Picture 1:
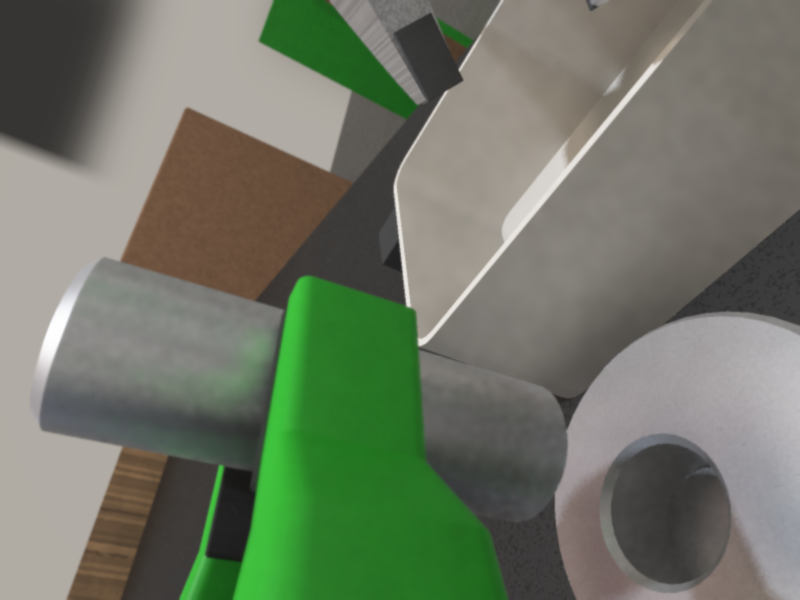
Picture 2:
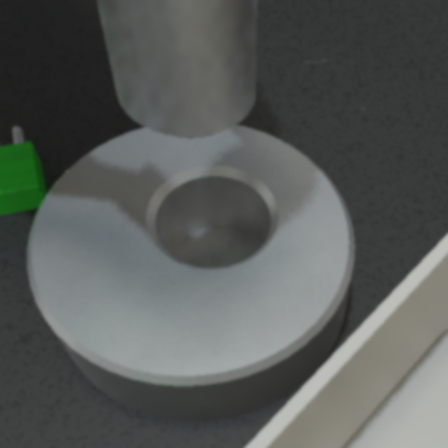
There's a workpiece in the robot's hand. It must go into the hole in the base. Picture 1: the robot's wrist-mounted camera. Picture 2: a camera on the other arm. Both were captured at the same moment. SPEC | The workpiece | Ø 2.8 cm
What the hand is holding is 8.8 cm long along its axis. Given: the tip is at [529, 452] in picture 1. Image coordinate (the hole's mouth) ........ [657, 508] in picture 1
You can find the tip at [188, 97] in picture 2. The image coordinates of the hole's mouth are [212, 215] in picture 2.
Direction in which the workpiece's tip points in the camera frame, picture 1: [0.90, 0.29, 0.33]
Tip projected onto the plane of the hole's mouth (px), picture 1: [665, 492]
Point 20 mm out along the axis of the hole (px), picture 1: [595, 491]

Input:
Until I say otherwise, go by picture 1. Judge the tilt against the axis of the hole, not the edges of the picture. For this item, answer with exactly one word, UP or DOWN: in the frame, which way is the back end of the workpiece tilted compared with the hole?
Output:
DOWN

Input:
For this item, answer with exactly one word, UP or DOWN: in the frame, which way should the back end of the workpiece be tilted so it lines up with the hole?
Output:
UP
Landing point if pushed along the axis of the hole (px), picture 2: [209, 228]

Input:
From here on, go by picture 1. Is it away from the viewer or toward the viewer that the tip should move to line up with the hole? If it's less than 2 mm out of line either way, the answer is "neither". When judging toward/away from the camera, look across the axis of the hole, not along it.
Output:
neither

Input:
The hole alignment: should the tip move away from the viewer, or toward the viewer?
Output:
Away
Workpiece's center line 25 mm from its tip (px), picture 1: [423, 426]
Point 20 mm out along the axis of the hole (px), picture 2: [204, 159]
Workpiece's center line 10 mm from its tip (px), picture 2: [183, 51]

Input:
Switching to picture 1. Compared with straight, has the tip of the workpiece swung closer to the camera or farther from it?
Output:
closer

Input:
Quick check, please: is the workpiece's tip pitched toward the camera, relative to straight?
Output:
Yes

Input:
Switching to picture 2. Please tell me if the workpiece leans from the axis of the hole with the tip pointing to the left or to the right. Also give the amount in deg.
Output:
3° left

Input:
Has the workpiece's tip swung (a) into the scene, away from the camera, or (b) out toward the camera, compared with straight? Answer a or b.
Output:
b
